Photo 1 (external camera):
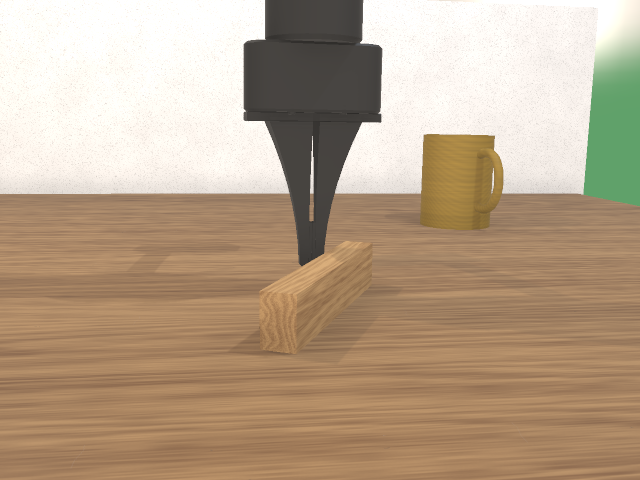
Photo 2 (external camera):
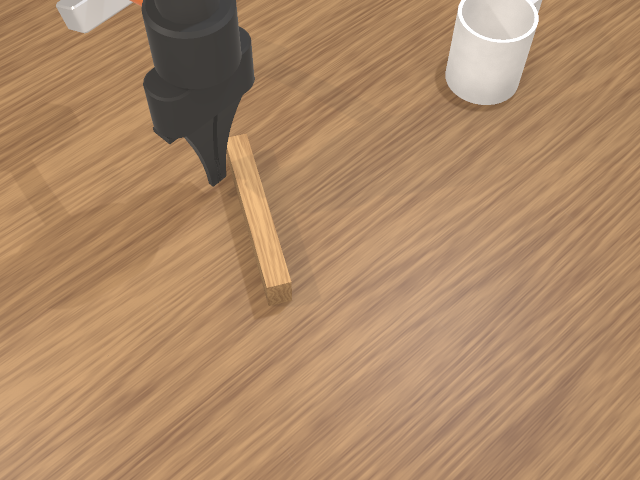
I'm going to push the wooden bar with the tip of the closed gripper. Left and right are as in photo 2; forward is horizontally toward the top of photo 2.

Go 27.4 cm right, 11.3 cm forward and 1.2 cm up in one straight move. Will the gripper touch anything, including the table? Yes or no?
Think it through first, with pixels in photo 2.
Path of the gripper's tip: (217, 180) to (515, 78)
Height above the table: 1.9 cm to 3.1 cm
After 0.6 cm, a finger hits the wooden bar at (232, 165).
Answer: Yes
